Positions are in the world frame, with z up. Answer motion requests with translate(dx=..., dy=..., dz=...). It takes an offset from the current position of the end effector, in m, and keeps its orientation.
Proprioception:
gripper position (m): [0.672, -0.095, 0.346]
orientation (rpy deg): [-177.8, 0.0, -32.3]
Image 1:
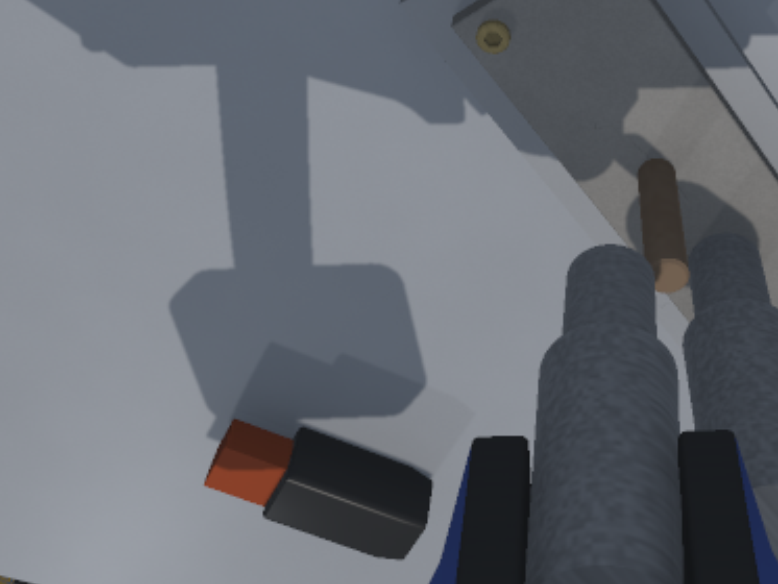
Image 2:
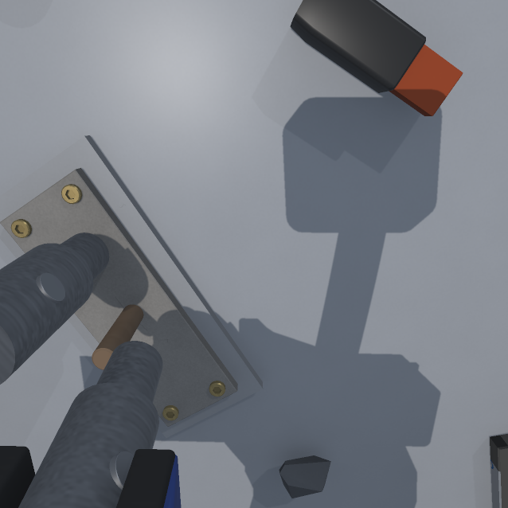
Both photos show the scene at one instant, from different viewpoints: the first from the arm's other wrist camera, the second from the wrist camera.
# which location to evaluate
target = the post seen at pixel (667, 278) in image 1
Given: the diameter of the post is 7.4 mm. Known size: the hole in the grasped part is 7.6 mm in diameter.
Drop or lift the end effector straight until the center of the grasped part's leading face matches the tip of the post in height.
translate(dx=0.000, dy=0.000, dz=0.000)
